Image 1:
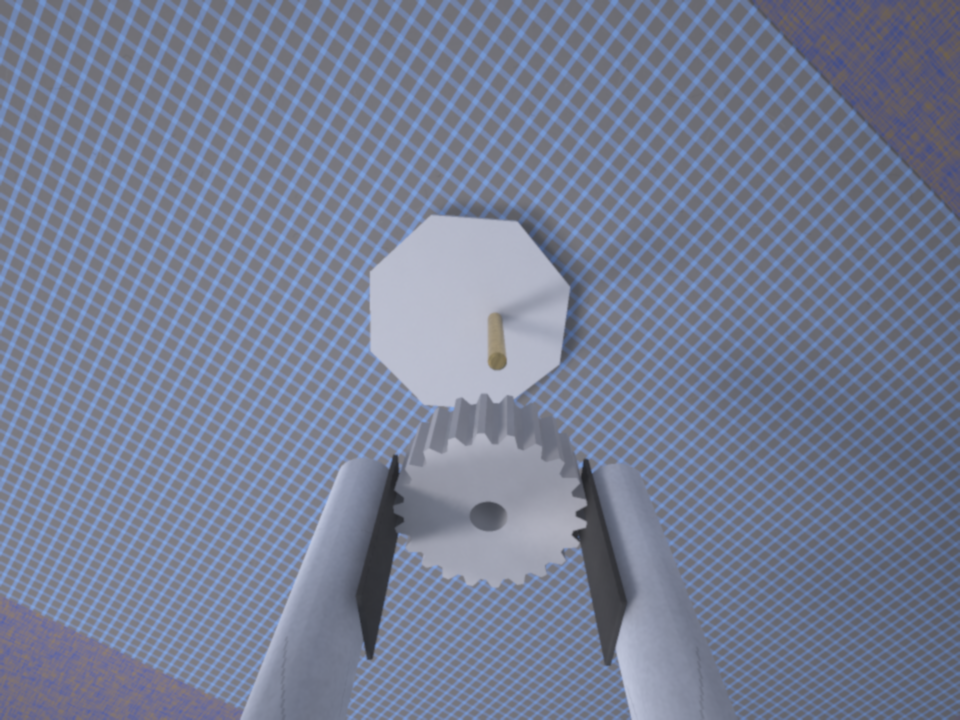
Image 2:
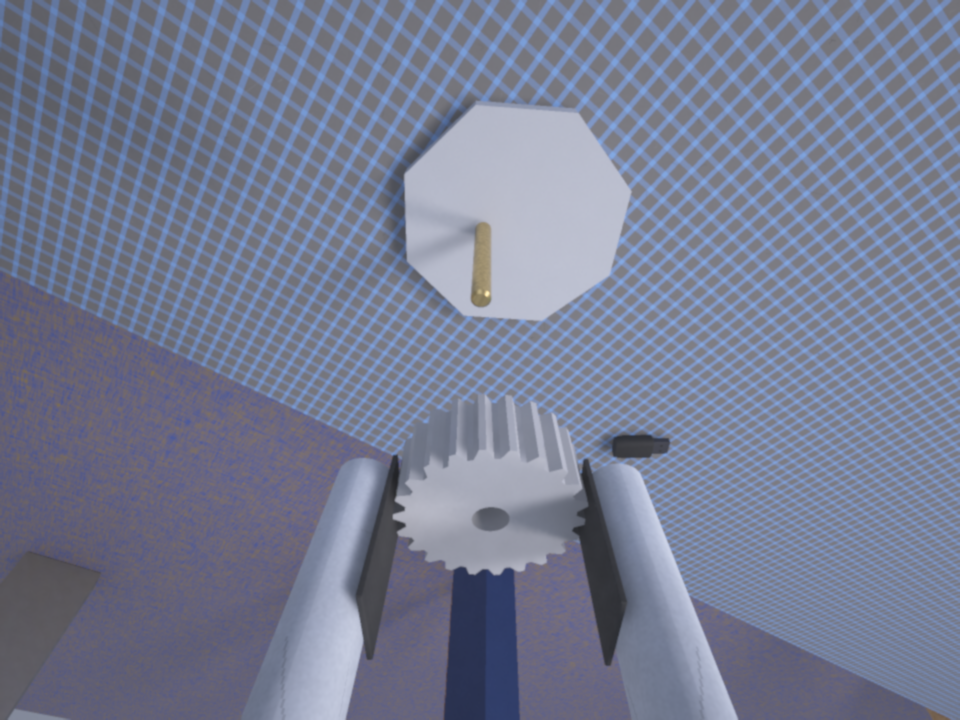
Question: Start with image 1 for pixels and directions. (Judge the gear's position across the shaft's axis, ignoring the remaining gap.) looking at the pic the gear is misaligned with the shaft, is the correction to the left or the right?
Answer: to the right

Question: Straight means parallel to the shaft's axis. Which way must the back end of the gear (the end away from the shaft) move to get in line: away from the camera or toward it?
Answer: Toward it

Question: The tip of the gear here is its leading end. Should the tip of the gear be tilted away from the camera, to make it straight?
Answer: Yes

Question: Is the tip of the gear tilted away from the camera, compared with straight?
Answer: No

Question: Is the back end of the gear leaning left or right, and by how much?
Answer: Left, 2°

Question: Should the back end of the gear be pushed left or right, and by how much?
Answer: Right, 2°
